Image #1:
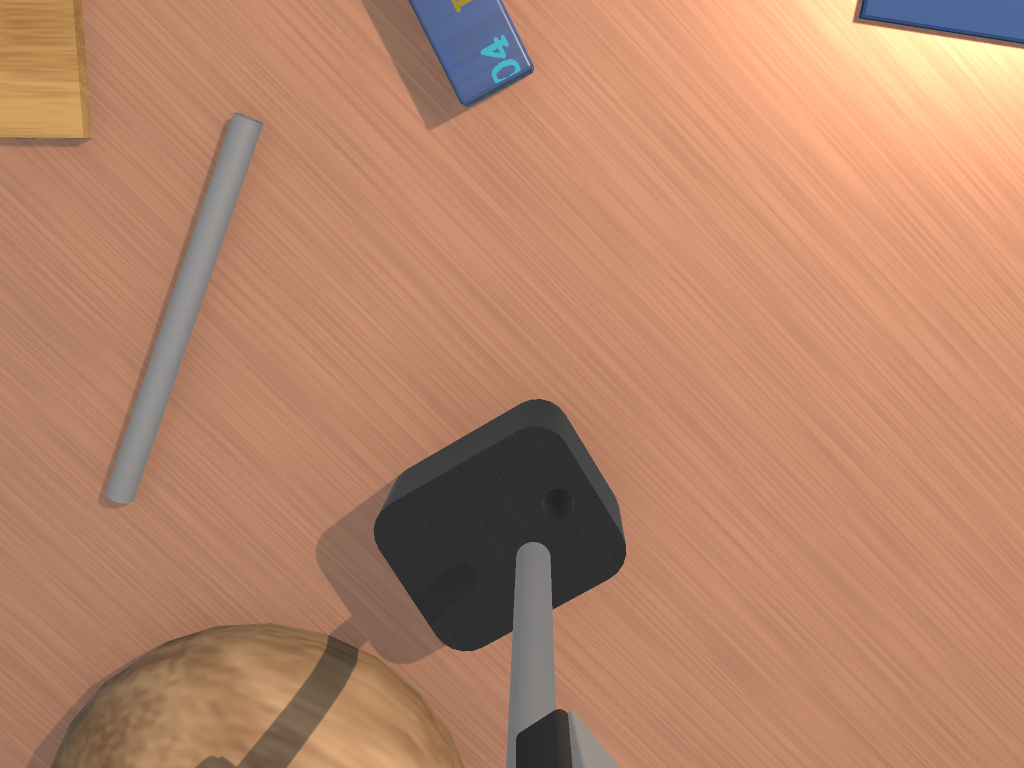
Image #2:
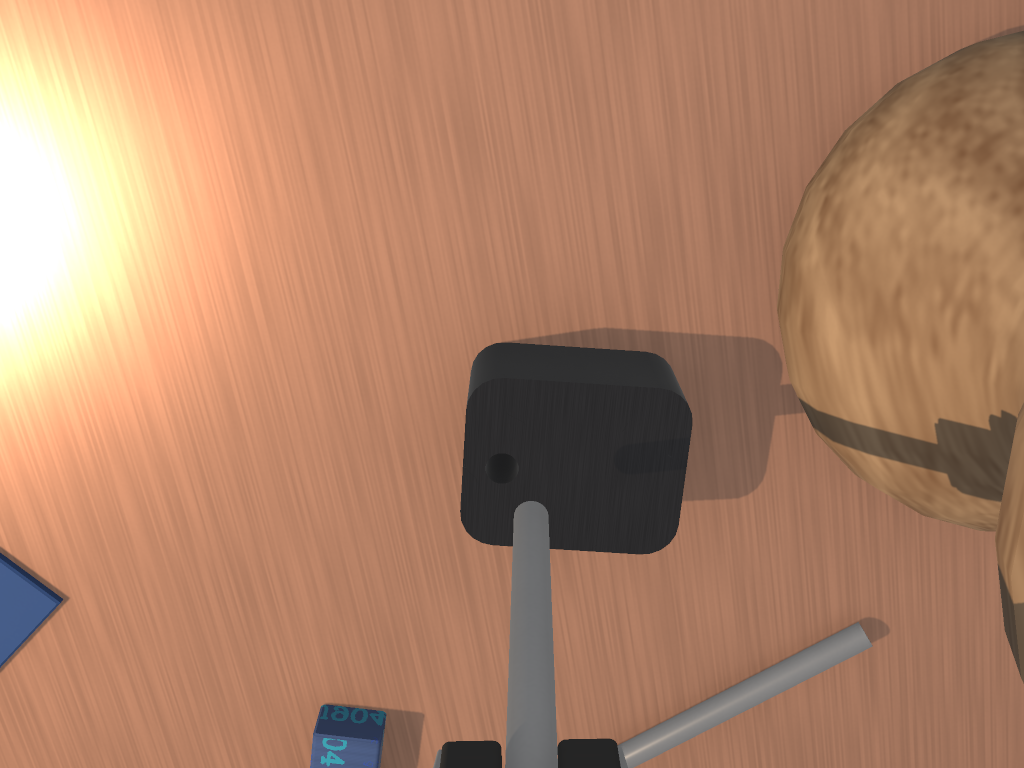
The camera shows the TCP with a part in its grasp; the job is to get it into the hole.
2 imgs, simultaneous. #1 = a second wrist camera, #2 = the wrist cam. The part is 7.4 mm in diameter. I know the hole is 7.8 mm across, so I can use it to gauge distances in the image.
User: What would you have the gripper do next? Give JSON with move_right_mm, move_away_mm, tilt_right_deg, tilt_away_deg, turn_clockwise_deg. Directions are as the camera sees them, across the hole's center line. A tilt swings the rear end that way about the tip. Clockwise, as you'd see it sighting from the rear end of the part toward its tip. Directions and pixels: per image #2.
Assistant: {"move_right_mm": -6.5, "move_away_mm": -0.1, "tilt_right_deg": 1, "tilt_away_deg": 1, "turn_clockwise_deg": 0}
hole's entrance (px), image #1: (558, 504)
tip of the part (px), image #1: (533, 558)
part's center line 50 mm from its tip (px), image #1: (532, 672)
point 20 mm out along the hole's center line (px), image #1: (558, 534)
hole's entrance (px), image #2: (502, 468)
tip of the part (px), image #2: (531, 516)
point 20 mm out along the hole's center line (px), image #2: (501, 506)
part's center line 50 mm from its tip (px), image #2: (531, 648)
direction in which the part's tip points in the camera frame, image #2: [0.02, -0.32, 0.95]
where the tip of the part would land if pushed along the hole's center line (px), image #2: (529, 469)
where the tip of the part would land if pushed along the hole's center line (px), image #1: (535, 518)
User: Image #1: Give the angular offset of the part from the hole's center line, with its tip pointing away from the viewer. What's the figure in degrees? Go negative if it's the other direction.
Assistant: 0
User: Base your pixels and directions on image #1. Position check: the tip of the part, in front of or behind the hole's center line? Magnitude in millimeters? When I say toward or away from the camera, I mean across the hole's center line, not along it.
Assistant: behind, 3.7 mm
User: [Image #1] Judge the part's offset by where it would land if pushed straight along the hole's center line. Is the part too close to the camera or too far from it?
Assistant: Too far
